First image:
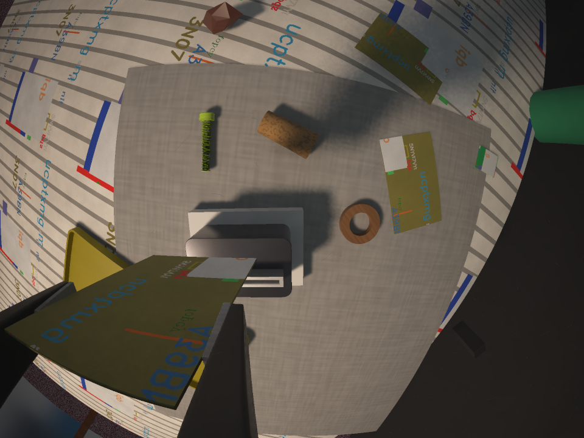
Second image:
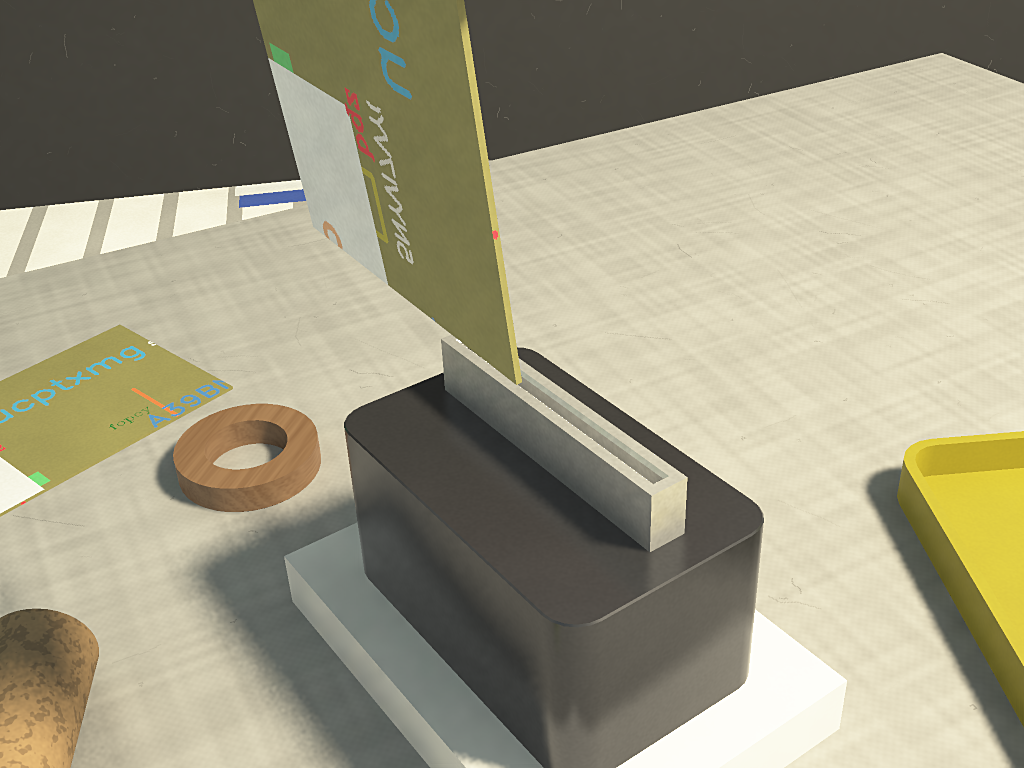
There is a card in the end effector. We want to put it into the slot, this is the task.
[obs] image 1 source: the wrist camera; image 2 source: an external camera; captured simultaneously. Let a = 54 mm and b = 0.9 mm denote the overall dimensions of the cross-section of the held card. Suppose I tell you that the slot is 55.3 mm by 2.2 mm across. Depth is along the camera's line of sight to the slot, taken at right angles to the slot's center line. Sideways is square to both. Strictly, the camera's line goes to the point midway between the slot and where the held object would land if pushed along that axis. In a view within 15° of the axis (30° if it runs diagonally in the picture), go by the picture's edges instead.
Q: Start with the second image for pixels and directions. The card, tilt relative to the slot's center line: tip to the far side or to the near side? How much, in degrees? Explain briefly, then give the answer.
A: Tip at (407, 297)
30 mm back along its center line: (365, 104)
If it were straight, that would be at (387, 93)
The difference has a component of 8.4 px to the near side
At about 2.81 px/mm, that's 8.4 / 2.81 = 3.0 mm
Its tail end leans asin(3.0 / 30) = 6° that way, so its tip points to the far side
Final answer: 6° to the far side
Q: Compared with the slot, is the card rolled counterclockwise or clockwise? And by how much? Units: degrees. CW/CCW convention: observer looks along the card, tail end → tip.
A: 0°
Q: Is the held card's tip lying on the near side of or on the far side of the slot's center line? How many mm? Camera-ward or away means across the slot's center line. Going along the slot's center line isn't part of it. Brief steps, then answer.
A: The second image: tip at (407, 297), slot at (553, 401)
The first image: tip at (201, 257), slot at (236, 281)
Let g be the gap along the axis, d the offset away from the second image's camera, and s the offset to the right in the second image
s ≈ -21.9 mm
In the second image it looks 15.3 mm out along the axis: 0.82 g + 0.56 d + 0.04 s = 15.3
In the first image it looks -19.8 mm across the axis (right is positive): 0.99 d - 0.17 s = -19.8
Solving: g = 36.0 mm, d = -23.8 mm
Final answer: 23.8 mm to the near side
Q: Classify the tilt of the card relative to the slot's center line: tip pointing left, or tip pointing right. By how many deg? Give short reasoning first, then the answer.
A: Tip at (407, 297)
30 mm back along its center line: (365, 104)
If it were straight, that would be at (387, 93)
The difference has a component of 21.1 px left
At about 7.88 px/mm, that's 21.1 / 7.88 = 2.7 mm
Its tail end leans asin(2.7 / 30) = 5° that way, so its tip points right
Final answer: 5° right
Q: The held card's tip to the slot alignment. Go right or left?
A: Right
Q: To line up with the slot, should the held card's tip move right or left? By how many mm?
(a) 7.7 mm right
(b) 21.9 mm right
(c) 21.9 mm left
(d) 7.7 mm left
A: b
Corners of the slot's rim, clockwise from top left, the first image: (196, 279), (278, 280), (278, 283), (196, 282)
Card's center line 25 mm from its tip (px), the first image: (178, 273)
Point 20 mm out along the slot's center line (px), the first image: (230, 297)
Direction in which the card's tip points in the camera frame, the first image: [0.01, -0.10, 0.99]
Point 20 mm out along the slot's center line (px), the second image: (550, 302)
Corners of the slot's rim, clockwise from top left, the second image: (460, 340), (470, 336), (662, 475), (652, 480)
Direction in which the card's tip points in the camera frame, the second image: [0.12, 0.77, 0.63]
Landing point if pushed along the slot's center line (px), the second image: (426, 494)
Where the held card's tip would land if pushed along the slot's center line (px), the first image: (219, 235)
